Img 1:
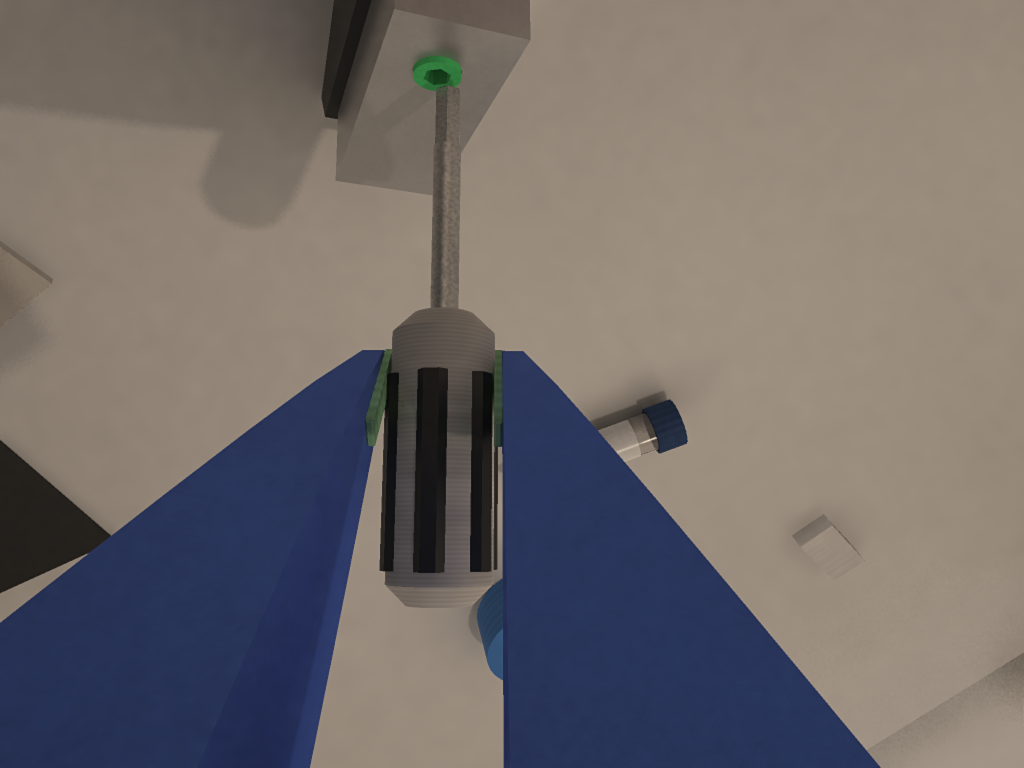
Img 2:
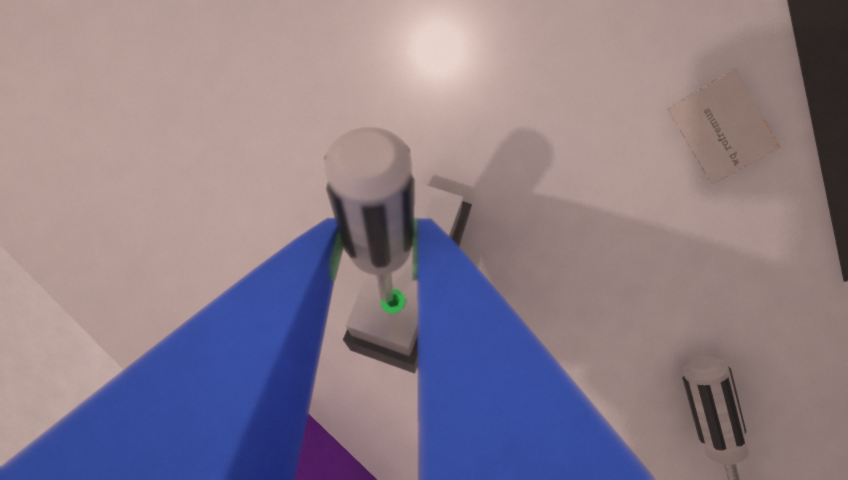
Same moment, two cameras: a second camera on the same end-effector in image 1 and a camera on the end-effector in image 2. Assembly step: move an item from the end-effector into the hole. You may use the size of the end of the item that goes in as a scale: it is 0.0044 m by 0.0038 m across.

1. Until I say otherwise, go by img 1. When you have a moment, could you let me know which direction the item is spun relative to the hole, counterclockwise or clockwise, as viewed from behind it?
Counterclockwise
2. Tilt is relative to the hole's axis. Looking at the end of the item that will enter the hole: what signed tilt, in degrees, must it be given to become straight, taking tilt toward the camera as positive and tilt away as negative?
-3°
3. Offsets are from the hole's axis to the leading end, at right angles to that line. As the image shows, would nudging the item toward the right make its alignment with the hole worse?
Yes
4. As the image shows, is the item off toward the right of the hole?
Yes
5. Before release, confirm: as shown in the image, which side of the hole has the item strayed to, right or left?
Right
